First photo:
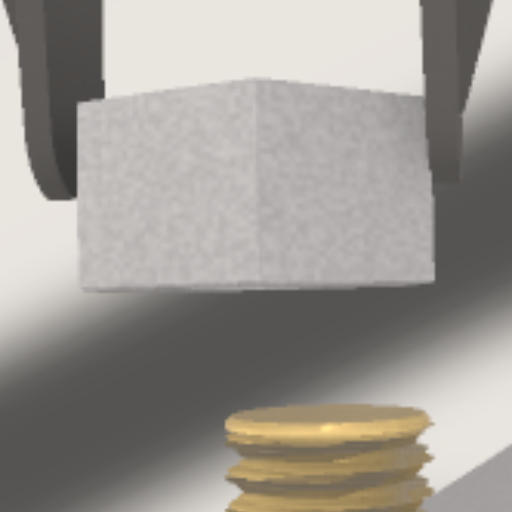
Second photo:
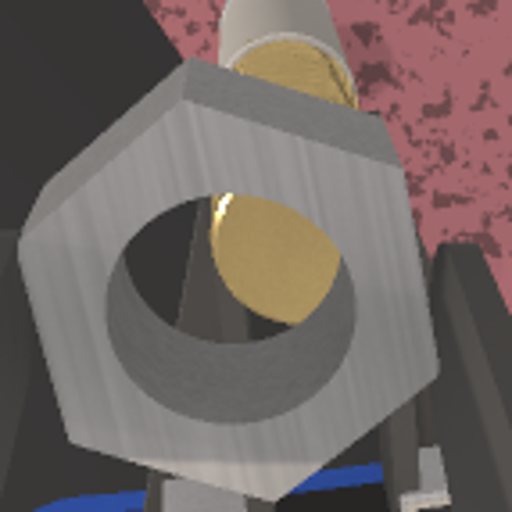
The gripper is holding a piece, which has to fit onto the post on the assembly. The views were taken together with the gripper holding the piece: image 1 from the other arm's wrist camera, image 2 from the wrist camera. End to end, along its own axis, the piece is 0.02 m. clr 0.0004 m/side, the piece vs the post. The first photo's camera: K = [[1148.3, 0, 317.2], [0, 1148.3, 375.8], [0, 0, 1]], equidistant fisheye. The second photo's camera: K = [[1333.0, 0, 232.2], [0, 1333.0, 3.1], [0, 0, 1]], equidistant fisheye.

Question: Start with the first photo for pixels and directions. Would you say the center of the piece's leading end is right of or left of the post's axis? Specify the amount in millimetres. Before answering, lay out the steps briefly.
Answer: Leading end at [255, 287], post at [327, 413]
Gap along the axis ≈ 14.3 mm
Pushed straight on, it lands at [258, 409]
Its miss has a component of 69.4 px left
Scale that way ≈ 8.72 px/mm
Offset = 69.4 / 8.72 = 8.0 mm
Answer: 8.0 mm left

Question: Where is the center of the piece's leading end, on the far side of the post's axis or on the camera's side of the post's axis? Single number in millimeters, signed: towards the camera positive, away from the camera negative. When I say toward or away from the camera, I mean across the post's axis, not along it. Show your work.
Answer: The first photo: leading end at [255, 287], post at [327, 413]
The second photo: leading end at [232, 244], post at [304, 241]
Let g be the gap along the axis, d the offset away from the first photo's camera, and s the offset to the right in the first photo
s ≈ -8.0 mm
In the first photo it looks 14.8 mm out along the axis: 1.0 g + 0.1 d = 14.8
In the second photo it looks -0.8 mm out along the axis: 0.34 g - 0.94 d - 0.02 s = -0.8
Solving: g = 14.2 mm, d = 6.2 mm
Answer: -6.2
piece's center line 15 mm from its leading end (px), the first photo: [253, 160]
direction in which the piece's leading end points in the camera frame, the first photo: [0.02, 1.00, 0.06]
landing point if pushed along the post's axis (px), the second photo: [233, 204]

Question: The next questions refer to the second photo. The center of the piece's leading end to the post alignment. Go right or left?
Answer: right

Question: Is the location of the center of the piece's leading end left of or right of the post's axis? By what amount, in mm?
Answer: 8.5 mm left
